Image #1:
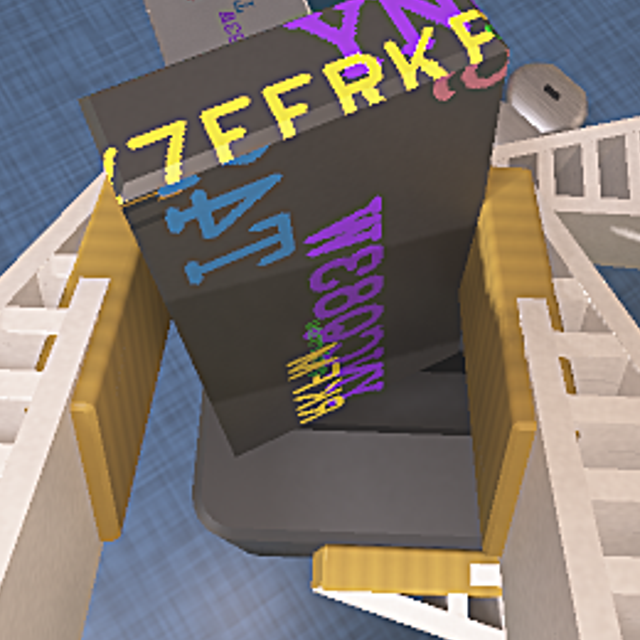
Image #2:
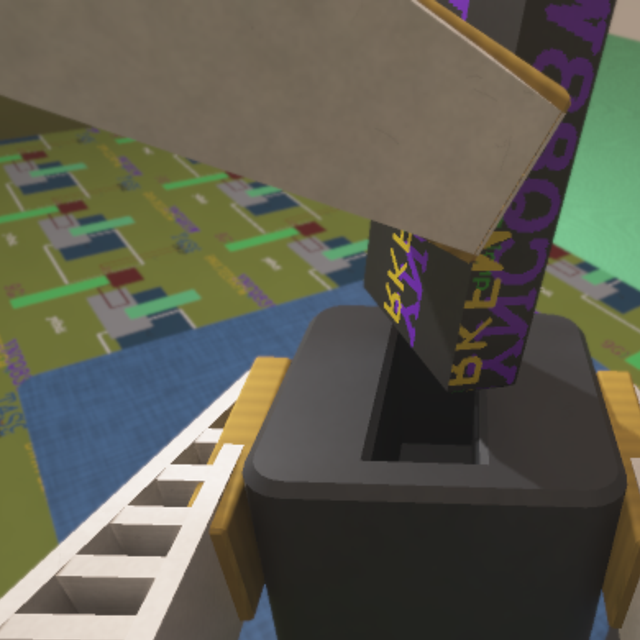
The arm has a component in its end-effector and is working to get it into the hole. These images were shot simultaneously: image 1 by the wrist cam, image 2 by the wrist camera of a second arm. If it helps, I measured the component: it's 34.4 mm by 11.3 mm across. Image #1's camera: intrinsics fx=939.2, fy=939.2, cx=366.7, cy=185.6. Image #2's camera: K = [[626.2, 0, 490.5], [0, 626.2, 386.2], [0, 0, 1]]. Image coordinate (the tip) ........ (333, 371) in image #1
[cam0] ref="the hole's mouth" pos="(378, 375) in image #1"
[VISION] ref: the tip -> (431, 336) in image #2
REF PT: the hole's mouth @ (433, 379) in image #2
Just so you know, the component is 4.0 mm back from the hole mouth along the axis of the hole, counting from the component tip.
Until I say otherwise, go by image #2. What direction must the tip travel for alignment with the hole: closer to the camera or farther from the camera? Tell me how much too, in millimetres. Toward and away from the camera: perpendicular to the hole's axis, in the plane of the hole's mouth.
6.6 mm closer

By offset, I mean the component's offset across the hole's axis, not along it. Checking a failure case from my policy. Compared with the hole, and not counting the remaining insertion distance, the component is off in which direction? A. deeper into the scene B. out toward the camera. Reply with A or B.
A

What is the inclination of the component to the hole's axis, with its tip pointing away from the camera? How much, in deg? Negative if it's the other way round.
-2.4

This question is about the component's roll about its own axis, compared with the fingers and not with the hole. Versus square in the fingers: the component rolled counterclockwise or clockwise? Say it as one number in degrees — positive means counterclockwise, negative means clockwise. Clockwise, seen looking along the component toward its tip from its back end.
27.4

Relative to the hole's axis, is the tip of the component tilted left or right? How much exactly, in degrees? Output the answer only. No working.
8.5 degrees left

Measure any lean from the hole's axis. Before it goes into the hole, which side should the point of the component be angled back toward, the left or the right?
It should be angled back toward the right.

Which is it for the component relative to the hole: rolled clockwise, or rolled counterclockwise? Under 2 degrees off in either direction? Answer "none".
Counterclockwise

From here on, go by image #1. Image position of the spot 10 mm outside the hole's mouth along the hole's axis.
(381, 358)

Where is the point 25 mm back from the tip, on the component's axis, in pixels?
(324, 295)

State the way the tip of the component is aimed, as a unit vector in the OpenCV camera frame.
[0.02, 0.54, 0.84]

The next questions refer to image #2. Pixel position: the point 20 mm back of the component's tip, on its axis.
(452, 215)

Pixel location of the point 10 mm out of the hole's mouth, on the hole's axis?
(433, 322)

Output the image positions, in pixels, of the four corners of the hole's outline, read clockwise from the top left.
(399, 321), (478, 324), (480, 458), (370, 455)

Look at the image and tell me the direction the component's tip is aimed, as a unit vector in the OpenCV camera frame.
[-0.20, 0.84, 0.50]

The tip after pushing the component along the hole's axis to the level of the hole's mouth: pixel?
(431, 357)

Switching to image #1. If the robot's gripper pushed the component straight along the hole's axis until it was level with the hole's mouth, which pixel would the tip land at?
(333, 377)

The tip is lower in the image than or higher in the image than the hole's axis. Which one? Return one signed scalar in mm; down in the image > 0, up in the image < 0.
0.5

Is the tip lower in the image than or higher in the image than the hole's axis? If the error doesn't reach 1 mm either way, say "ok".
ok
